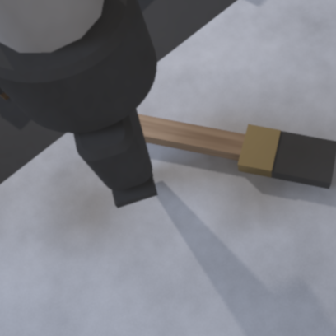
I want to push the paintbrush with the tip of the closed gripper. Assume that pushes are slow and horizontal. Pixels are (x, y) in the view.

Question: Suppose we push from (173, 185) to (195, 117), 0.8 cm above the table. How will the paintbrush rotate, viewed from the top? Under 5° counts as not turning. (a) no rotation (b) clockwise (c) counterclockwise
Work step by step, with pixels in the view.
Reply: In the view, it goes mostly up.
The center of mass is at (241, 147).
The push's line passes left of the center of mass.
Pushing up, left of the center of mass, turns it clockwise.
Answer: b
